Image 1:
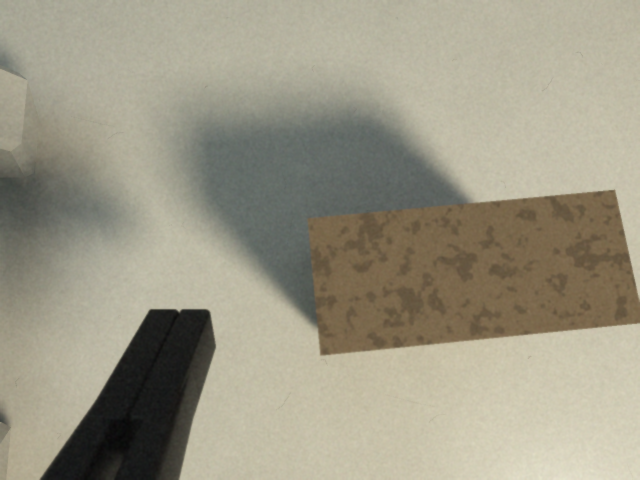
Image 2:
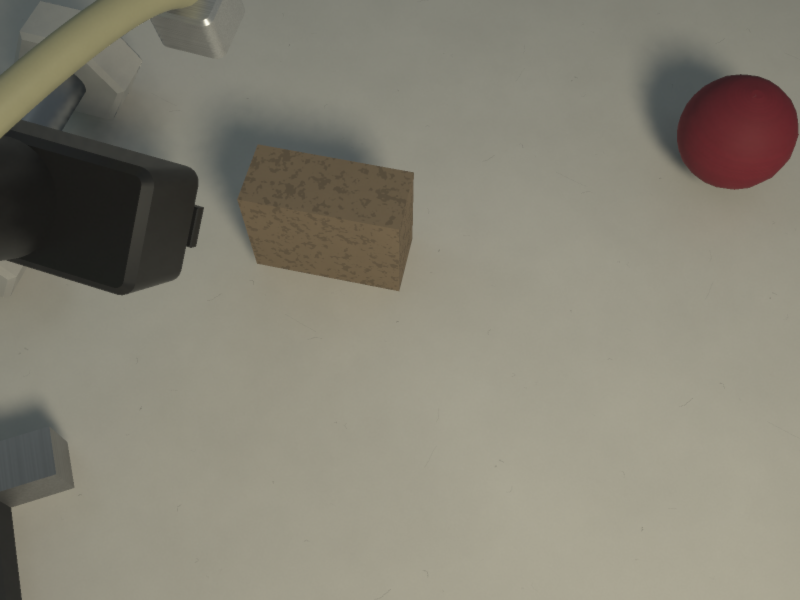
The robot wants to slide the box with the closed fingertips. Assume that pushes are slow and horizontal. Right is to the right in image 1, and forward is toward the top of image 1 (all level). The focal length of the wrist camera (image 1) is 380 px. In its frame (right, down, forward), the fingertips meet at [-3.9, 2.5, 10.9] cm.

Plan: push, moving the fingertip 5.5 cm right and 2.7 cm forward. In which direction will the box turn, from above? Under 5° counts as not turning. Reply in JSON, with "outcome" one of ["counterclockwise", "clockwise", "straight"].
{"outcome": "clockwise"}

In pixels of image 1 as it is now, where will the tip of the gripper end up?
[374, 236]

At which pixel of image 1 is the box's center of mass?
[434, 276]

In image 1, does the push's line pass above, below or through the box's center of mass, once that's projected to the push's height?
Above it
